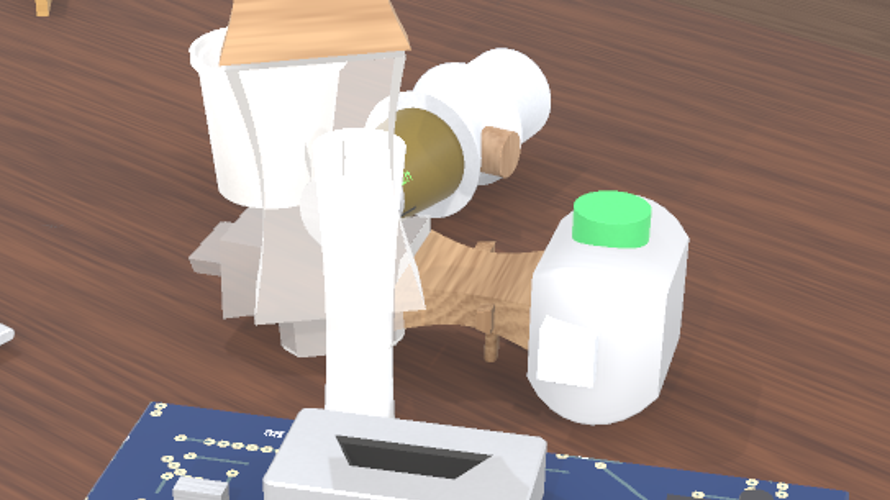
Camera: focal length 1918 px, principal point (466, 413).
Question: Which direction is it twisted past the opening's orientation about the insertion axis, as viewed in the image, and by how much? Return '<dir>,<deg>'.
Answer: counterclockwise,16

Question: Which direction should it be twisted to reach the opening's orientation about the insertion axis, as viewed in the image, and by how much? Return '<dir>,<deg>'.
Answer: clockwise,16

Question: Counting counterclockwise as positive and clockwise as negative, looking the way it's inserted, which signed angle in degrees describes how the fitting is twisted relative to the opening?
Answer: 16°

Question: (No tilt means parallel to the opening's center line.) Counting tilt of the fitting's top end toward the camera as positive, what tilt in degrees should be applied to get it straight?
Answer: 8°

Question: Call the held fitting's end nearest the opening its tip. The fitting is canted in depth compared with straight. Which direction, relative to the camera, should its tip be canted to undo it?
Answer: Away from the camera

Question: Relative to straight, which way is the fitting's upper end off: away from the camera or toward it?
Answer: Its upper end is off away from the camera.

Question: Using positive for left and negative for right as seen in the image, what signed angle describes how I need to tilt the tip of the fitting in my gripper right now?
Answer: 5°

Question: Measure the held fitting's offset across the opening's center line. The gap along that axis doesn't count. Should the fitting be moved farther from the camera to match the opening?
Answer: No

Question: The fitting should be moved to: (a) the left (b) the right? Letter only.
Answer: b

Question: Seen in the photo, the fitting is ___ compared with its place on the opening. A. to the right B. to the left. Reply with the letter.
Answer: B

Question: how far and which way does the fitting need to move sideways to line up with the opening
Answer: 9.0 mm right
